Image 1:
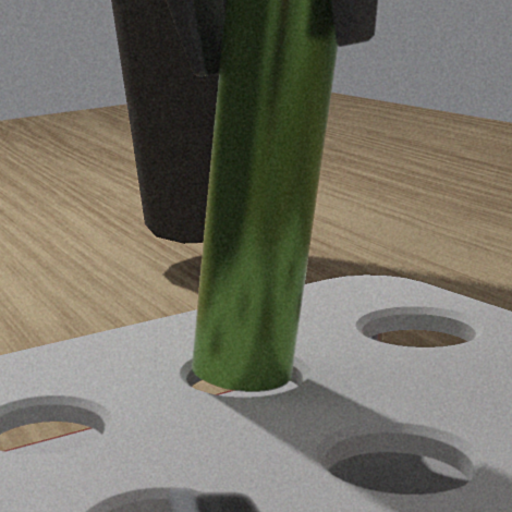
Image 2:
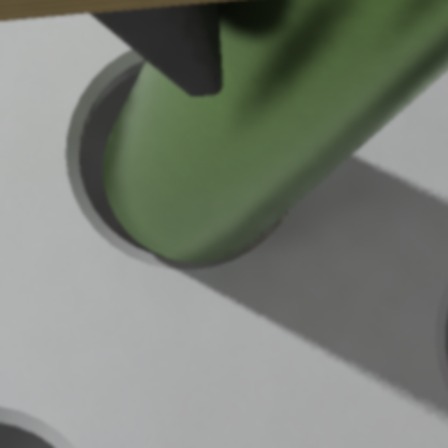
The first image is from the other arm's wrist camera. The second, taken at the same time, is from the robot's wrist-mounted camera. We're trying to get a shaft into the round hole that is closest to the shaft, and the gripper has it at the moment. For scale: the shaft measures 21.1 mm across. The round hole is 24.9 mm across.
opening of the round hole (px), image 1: (244, 371)
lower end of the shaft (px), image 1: (241, 369)
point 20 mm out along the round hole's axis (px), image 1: (242, 283)
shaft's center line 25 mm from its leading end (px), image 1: (254, 259)
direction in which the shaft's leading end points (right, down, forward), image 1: [-0.02, 0.91, 0.41]
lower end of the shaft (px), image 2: (194, 170)
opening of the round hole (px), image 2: (186, 150)
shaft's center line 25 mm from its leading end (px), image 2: (240, 110)
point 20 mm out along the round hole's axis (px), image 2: (196, 104)
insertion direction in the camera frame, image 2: [-0.13, 0.32, 0.94]
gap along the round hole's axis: 1.5 mm
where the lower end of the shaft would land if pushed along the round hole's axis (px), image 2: (193, 173)
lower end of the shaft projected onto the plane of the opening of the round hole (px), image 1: (241, 376)
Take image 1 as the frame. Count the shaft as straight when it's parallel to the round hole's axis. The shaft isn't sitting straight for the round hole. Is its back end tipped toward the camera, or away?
Toward
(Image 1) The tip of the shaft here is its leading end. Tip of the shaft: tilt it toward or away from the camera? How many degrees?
Toward, 3°
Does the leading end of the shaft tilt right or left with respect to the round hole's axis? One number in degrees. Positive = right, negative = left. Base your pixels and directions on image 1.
-7
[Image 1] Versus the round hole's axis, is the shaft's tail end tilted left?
no
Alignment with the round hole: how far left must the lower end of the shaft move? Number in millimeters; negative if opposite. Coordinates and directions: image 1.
-0.6
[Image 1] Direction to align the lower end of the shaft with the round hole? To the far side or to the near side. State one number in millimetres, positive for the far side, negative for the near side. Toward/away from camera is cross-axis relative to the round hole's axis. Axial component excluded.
2.8
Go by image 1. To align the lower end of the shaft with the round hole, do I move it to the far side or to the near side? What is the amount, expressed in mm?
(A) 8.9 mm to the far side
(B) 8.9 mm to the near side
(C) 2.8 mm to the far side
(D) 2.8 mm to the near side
C
